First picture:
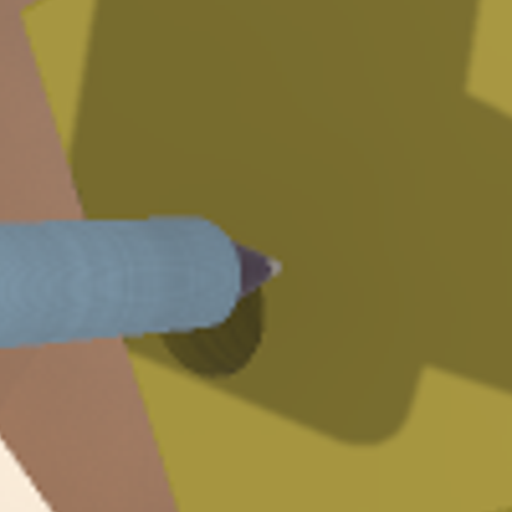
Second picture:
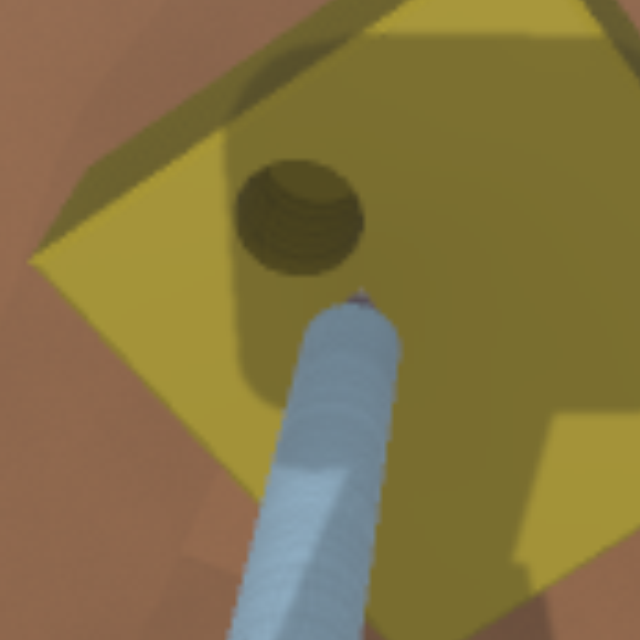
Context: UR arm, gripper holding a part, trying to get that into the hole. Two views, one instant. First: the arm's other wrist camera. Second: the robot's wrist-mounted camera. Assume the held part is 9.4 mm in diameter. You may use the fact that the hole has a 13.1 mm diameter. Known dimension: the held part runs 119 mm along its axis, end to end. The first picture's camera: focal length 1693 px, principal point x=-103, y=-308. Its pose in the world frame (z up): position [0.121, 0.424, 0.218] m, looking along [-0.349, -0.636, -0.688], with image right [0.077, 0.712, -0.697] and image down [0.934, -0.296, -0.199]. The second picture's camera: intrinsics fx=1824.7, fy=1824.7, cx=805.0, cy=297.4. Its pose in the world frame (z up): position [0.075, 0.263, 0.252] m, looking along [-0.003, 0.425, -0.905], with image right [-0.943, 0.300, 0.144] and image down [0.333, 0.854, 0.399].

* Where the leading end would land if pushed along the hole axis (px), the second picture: x=363, y=288
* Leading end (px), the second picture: x=361, y=293

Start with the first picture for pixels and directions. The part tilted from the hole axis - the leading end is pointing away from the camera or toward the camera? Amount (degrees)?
0°

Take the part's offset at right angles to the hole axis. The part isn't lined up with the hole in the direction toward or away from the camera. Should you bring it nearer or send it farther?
Farther
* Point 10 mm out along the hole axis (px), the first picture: x=146, y=311
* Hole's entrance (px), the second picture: x=299, y=219
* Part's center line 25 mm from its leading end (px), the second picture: x=341, y=400
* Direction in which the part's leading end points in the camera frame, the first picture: [0.70, 0.20, 0.69]
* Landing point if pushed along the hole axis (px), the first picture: x=285, y=266
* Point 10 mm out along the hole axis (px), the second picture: x=288, y=255
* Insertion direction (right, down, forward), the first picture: [0.70, 0.20, 0.69]

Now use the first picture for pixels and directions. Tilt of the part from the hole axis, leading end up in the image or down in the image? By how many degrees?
0°
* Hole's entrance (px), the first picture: x=207, y=306
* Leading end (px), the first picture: x=277, y=267
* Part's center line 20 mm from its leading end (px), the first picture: x=152, y=275
